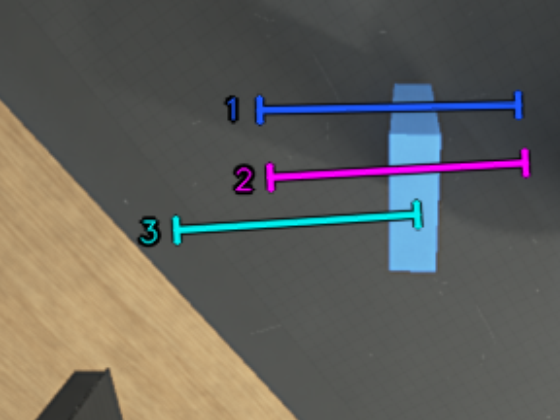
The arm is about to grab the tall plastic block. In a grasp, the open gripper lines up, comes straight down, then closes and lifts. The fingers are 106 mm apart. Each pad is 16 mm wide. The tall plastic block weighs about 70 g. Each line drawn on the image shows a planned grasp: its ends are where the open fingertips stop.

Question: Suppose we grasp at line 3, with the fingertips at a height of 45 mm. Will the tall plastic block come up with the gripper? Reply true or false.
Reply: false
